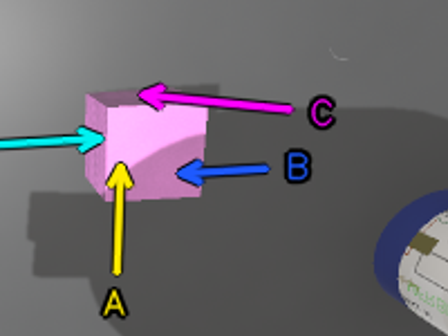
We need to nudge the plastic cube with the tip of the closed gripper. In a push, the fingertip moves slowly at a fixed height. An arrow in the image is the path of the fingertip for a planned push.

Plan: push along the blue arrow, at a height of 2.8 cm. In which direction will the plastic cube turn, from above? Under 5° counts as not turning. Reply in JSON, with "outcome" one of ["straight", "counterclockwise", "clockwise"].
{"outcome": "clockwise"}
